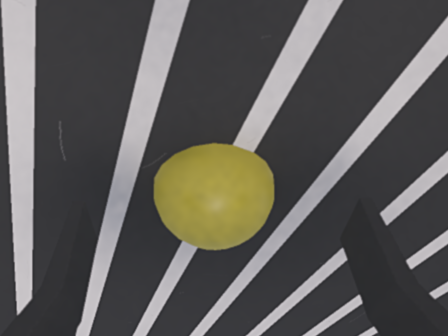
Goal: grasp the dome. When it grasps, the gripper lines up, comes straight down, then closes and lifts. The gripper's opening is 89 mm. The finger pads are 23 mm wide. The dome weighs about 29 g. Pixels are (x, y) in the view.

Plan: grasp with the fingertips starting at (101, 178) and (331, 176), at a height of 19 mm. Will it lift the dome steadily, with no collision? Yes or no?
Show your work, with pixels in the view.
Way in: clear.
The fingers overlap it by 4 mm from their tips.
They meet a corner or a slope.
That's too steep for friction to hold.
Answer: No
